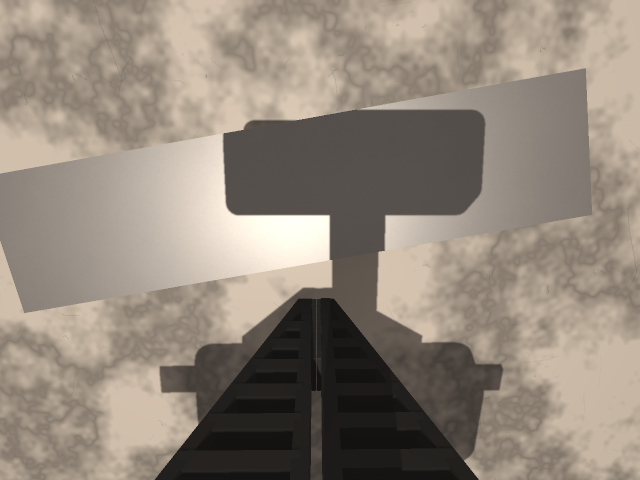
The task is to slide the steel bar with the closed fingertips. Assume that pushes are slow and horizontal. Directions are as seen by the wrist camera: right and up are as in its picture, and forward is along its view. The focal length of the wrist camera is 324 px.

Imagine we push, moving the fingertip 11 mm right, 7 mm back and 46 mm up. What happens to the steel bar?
It slides, and turns counterclockwise by about 15° (seen from above).

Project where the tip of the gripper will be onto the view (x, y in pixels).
(348, 187)

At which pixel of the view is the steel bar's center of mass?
(294, 195)

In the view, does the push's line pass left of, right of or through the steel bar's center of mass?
Right of it
